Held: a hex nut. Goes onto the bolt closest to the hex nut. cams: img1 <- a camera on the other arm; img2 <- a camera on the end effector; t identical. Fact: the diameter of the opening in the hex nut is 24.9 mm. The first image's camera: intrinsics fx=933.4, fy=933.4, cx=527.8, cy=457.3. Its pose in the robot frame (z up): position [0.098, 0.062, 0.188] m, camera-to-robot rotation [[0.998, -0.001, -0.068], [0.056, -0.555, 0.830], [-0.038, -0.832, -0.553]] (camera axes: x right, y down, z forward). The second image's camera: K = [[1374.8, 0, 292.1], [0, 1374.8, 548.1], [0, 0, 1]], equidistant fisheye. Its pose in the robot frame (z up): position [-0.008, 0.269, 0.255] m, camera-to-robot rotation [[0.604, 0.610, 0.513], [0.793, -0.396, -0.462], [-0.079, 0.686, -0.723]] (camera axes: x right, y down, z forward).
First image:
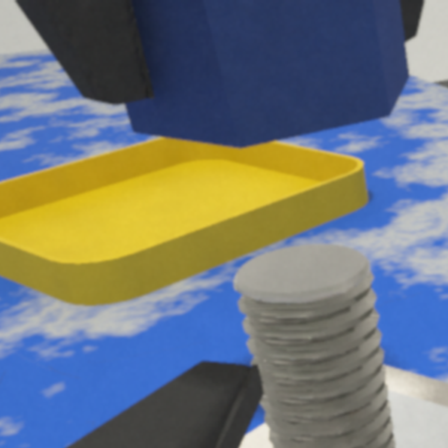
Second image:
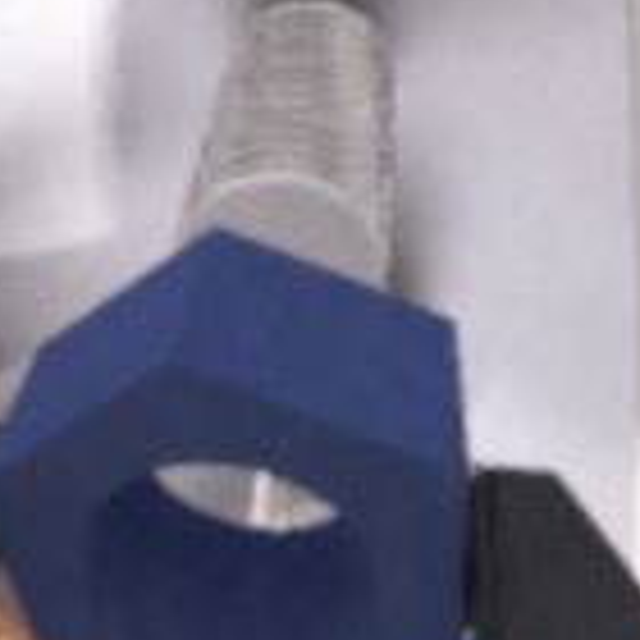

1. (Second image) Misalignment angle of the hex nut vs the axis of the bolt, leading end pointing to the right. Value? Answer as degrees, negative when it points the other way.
3

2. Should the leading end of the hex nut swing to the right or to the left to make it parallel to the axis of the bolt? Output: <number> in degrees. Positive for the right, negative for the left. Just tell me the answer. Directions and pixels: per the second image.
-3

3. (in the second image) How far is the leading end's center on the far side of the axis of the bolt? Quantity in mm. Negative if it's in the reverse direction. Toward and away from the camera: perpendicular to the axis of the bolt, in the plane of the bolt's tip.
0.7

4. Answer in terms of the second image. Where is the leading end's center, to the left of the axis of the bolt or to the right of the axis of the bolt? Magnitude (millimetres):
0.7 mm right
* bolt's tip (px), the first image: [302, 266]
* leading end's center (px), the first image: [279, 104]
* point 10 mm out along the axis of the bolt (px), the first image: [291, 210]
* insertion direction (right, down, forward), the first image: [0.04, 0.83, 0.55]
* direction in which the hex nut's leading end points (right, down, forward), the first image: [0.07, 0.81, 0.58]
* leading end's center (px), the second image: [260, 428]
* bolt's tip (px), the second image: [278, 269]
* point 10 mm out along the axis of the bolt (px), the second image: [270, 320]
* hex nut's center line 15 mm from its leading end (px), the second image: [236, 537]
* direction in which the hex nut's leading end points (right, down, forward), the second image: [0.12, -0.68, 0.72]
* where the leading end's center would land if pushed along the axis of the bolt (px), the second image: [284, 276]
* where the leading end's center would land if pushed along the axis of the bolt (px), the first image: [308, 266]

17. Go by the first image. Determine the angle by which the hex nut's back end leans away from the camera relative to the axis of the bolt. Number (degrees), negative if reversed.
-1
